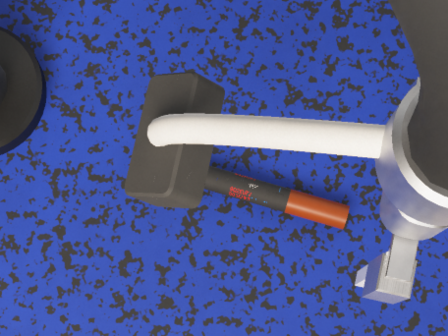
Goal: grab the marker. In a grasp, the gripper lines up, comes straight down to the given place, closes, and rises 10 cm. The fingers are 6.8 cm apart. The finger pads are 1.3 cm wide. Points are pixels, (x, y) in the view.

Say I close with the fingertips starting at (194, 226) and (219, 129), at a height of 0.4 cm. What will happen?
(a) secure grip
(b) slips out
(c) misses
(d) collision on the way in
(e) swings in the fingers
a
